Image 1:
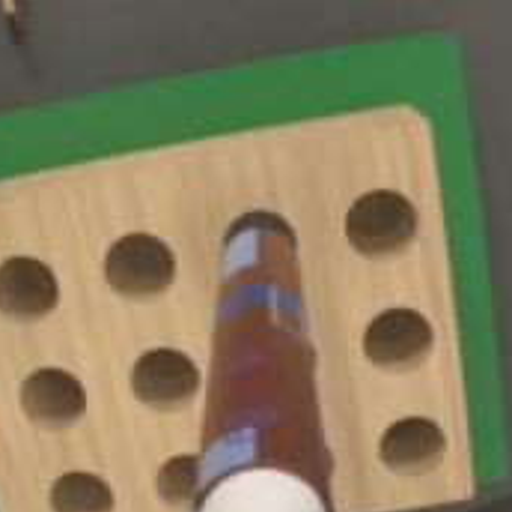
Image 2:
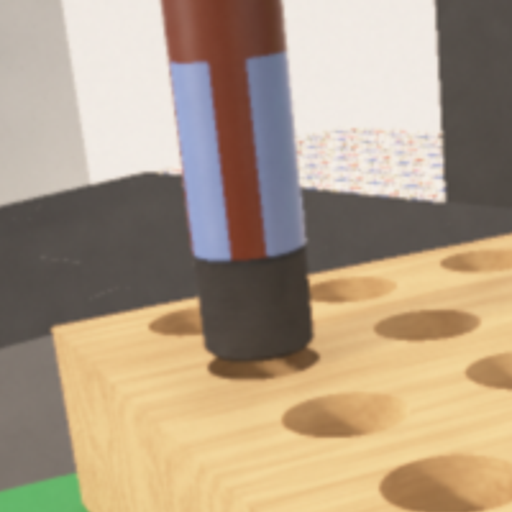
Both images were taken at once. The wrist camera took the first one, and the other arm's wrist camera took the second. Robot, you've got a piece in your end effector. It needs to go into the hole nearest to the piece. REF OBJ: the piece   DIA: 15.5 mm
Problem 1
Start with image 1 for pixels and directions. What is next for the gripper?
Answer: It's lined up and straight, so push it straight in.
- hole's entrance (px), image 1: [260, 246]
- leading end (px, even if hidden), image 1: [260, 248]
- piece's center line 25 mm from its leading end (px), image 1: [260, 282]
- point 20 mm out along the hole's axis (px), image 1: [260, 272]
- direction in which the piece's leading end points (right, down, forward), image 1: [0.00, -0.36, 0.93]
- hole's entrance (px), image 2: [263, 361]
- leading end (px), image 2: [260, 347]
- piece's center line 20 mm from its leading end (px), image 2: [244, 204]
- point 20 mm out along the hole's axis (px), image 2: [247, 220]
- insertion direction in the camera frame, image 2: [0.09, 0.92, 0.39]
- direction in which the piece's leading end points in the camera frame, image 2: [0.09, 0.92, 0.39]
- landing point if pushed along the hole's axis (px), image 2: [261, 362]
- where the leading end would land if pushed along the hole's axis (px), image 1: [260, 245]
